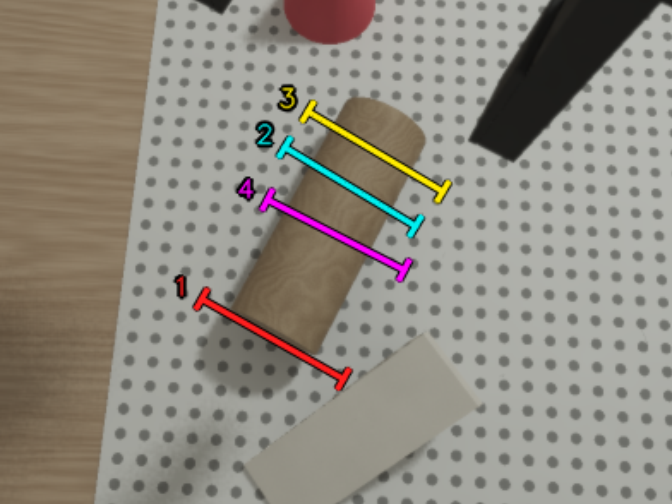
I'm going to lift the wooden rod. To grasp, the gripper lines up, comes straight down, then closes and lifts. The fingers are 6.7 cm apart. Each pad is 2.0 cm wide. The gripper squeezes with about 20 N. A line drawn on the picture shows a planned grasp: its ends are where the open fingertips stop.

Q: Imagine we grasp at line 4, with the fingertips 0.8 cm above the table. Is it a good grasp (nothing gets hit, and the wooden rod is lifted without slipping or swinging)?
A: Yes
